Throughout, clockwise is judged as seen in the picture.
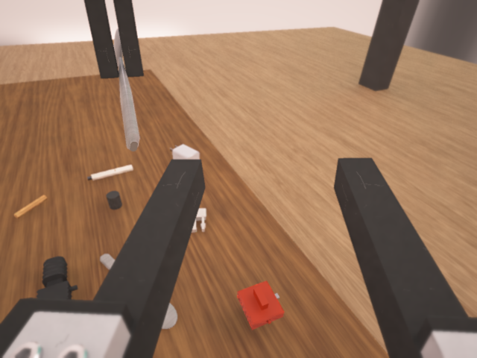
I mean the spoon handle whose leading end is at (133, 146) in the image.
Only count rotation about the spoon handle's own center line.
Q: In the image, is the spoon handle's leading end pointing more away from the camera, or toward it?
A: toward
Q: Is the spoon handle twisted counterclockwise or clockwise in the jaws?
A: clockwise
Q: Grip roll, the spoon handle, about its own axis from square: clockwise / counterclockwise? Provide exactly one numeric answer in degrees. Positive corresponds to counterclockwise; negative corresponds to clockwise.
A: -16
